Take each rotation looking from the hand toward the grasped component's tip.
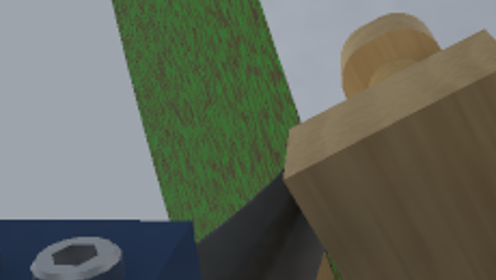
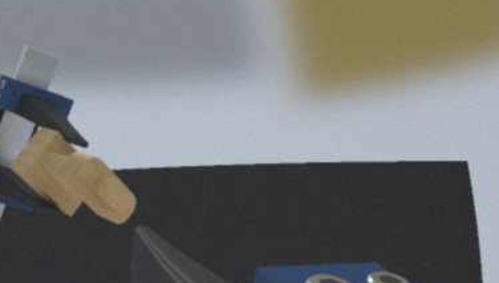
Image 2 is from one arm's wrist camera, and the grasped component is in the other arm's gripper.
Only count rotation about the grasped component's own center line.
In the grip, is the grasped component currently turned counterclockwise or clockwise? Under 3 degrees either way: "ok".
Counterclockwise
